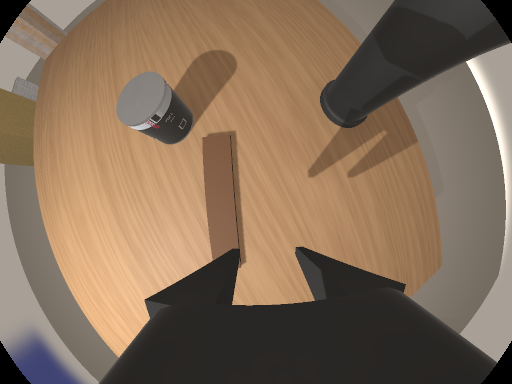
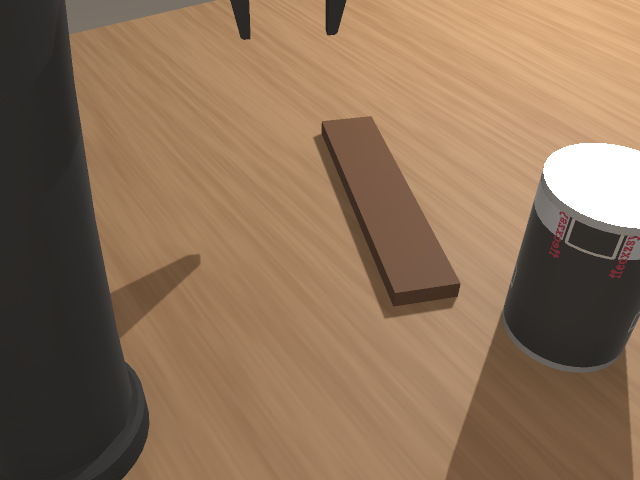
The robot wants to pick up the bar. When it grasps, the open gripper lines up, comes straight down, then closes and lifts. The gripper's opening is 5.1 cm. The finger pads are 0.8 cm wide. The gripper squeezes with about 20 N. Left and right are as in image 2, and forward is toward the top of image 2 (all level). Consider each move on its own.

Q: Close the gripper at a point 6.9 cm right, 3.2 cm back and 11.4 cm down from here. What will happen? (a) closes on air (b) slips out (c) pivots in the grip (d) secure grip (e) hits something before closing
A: d

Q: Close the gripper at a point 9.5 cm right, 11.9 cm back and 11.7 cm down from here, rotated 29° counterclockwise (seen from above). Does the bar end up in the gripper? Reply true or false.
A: false

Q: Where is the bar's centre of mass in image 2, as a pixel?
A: (380, 197)

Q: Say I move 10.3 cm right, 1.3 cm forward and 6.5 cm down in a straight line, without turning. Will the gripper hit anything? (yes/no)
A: no

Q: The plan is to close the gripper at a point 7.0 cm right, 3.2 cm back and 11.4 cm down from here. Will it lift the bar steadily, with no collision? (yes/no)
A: yes

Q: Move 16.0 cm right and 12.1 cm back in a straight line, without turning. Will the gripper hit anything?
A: No

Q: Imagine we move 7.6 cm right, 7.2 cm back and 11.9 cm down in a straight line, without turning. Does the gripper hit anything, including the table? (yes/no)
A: yes

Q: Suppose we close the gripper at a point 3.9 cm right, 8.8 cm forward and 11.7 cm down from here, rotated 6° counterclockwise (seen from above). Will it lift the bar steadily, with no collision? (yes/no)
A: no

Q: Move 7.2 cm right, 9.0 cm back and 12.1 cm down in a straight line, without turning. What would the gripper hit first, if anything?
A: The bar

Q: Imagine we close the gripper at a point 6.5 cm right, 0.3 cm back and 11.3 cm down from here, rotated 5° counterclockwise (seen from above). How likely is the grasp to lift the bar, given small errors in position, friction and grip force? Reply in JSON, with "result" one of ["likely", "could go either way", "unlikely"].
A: {"result": "likely"}

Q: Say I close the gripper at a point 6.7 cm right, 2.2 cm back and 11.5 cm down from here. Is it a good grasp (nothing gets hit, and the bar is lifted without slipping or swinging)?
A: Yes

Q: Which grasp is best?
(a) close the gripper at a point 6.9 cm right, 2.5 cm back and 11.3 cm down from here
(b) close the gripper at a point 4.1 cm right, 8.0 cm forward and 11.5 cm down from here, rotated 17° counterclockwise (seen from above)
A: (a)

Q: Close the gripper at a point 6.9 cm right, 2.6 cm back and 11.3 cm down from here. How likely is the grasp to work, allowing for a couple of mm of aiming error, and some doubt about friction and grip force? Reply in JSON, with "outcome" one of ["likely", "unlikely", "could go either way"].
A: {"outcome": "likely"}
